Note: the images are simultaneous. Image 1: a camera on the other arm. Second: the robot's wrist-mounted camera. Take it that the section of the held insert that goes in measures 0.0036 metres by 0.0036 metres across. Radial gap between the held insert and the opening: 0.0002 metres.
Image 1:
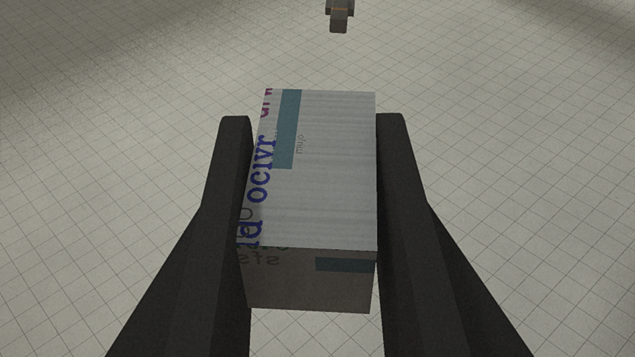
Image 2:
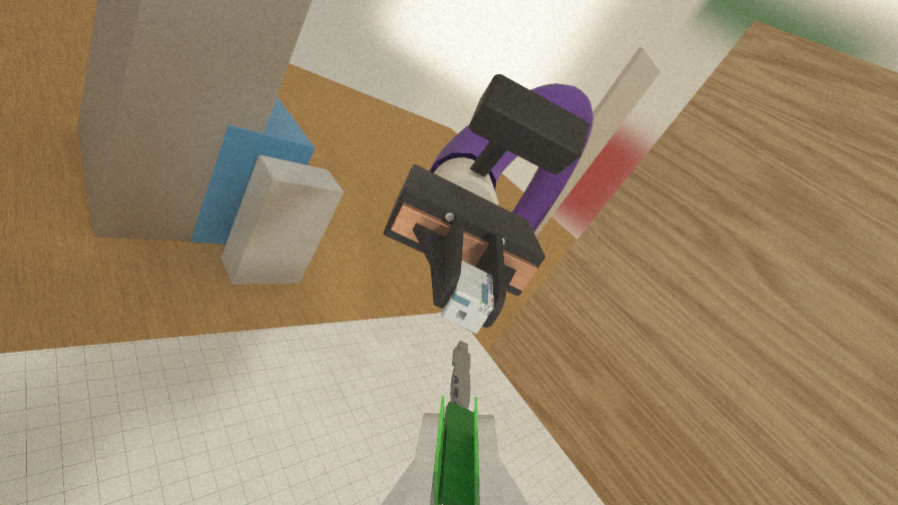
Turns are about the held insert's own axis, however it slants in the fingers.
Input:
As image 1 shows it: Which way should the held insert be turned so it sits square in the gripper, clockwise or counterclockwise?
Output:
Clockwise
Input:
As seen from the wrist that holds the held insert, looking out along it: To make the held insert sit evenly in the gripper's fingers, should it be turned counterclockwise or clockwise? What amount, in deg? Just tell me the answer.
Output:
26 deg counterclockwise
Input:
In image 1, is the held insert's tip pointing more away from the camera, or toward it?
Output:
Toward
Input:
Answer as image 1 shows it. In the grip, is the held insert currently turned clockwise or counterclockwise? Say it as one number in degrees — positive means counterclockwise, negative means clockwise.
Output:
26
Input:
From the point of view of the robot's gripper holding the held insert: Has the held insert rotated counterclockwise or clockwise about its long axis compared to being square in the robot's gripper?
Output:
Clockwise
